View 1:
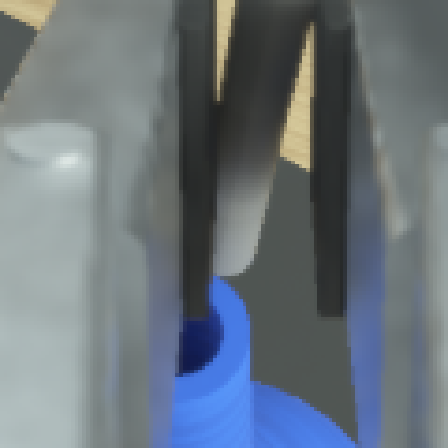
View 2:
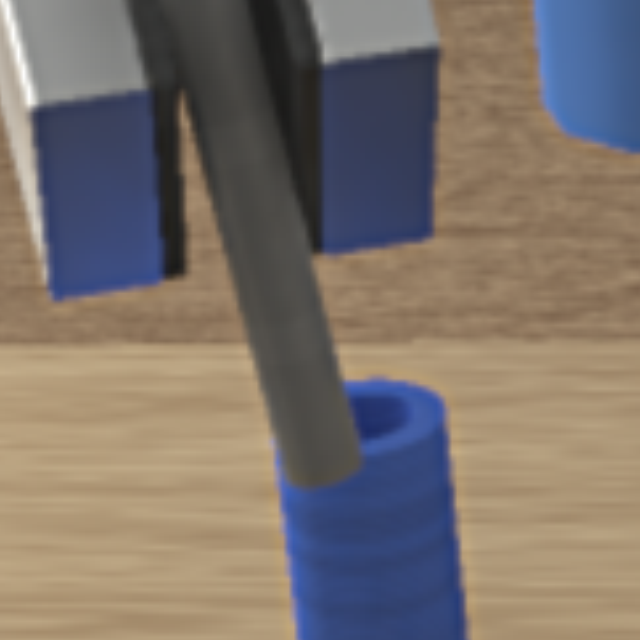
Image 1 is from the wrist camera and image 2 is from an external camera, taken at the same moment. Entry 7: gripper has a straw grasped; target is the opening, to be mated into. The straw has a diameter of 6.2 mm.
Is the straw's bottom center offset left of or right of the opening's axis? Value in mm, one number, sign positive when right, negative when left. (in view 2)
-3.1

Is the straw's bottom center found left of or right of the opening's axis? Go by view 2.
left

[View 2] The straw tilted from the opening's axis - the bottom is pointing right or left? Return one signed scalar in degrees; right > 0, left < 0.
7

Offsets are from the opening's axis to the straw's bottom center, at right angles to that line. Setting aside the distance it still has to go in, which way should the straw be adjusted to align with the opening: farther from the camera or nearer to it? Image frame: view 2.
Farther

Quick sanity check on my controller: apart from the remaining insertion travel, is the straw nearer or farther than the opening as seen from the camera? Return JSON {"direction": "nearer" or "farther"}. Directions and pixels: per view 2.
{"direction": "nearer"}
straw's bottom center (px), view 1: (223, 247)
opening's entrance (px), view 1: (176, 333)
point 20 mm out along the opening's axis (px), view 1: (166, 221)
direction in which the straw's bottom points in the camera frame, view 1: [-0.12, 0.64, 0.76]
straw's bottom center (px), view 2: (323, 467)
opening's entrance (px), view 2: (358, 417)
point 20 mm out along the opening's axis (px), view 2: (332, 182)
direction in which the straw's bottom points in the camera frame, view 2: [0.19, 0.90, 0.40]
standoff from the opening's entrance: 0.5 mm
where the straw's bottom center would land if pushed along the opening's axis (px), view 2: (324, 474)
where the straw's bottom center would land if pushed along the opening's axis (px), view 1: (223, 250)
